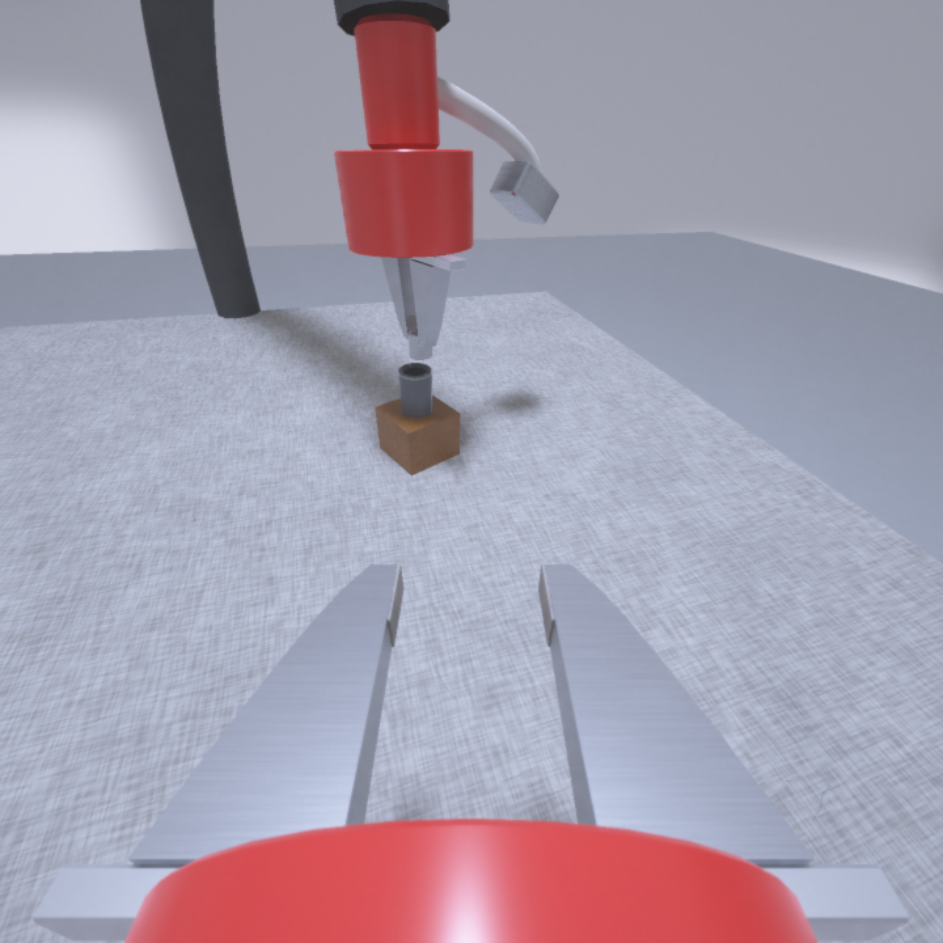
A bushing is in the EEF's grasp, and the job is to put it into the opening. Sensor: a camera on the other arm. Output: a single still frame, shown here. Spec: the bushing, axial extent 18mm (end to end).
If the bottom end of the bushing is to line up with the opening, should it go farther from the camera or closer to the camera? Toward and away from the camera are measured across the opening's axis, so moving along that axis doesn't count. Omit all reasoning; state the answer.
Closer
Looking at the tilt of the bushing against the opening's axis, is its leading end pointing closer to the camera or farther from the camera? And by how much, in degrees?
3° closer
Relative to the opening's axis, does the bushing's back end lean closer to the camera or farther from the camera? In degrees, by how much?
3° farther
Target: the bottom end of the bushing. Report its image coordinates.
x=421, y=355
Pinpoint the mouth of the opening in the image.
x=415, y=369
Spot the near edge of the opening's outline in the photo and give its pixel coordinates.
x=415, y=374
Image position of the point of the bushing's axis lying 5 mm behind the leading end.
x=420, y=349
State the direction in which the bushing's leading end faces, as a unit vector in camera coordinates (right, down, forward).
[0.01, 0.81, 0.58]
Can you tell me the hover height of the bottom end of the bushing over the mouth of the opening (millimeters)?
6.9
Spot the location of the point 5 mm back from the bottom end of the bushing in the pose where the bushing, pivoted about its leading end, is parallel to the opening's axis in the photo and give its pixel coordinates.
x=420, y=349
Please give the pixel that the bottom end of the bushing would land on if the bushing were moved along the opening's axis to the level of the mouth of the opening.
x=421, y=364
